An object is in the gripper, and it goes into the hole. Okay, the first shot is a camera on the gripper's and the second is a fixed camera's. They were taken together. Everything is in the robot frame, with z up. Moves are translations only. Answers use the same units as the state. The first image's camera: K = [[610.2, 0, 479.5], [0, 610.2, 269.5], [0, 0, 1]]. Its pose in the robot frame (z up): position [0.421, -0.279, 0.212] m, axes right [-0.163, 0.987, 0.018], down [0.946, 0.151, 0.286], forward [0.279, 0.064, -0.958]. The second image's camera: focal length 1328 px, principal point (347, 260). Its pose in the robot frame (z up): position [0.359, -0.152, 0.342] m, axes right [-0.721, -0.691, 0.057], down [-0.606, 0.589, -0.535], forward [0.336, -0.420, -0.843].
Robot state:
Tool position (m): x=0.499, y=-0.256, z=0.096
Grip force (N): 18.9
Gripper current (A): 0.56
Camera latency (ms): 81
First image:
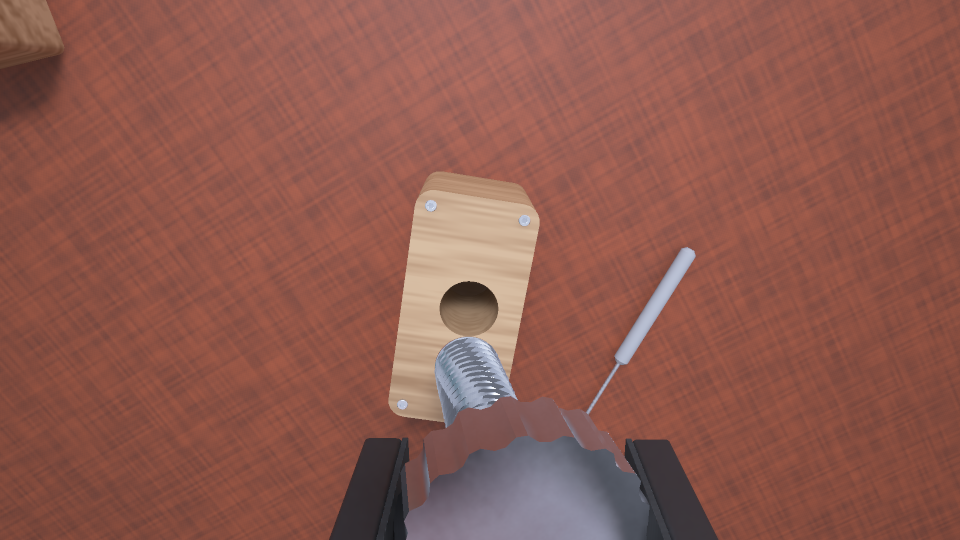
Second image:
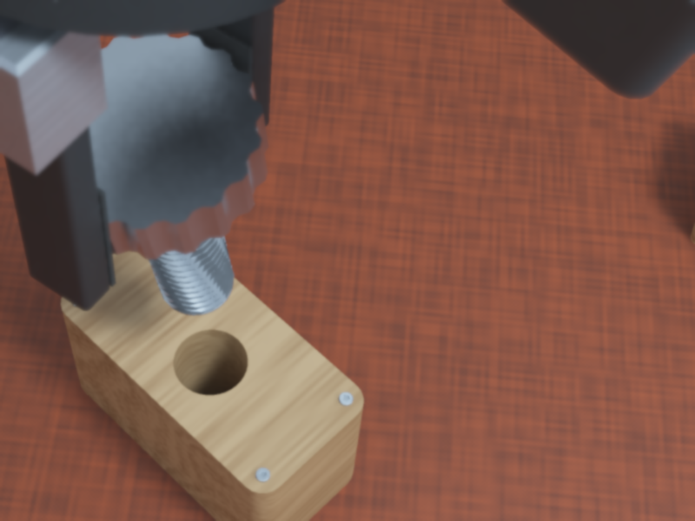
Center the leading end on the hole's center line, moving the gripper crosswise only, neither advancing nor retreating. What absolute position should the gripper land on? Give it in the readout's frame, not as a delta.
x=0.495, y=-0.256, z=0.096
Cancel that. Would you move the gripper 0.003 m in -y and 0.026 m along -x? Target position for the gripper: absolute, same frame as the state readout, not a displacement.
x=0.473, y=-0.259, z=0.096
